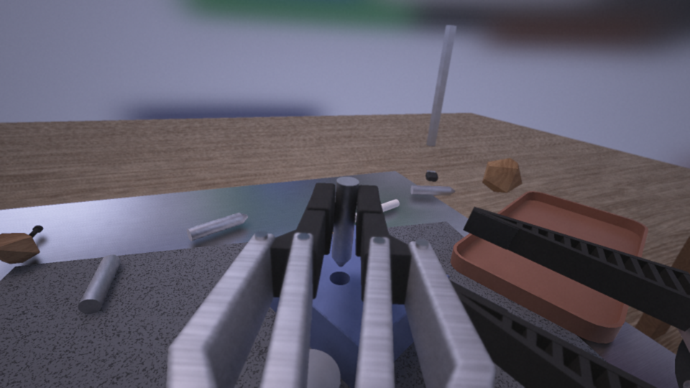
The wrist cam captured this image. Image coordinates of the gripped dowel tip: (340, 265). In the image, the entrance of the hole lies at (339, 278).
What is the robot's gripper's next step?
It's lined up and straight, so slide it straight in.
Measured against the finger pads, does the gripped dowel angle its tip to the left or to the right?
Left
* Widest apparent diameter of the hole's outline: 21 px
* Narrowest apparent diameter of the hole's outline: 14 px
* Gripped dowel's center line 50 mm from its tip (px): (347, 189)
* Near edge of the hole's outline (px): (339, 285)
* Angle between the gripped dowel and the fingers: 87°
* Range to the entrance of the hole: 19.6 cm
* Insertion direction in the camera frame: [-0.05, 0.91, 0.41]
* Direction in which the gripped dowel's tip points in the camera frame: [-0.07, 0.89, 0.44]
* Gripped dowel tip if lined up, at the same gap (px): (340, 265)
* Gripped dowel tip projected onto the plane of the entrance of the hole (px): (339, 278)
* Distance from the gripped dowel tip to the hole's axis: 0 mm
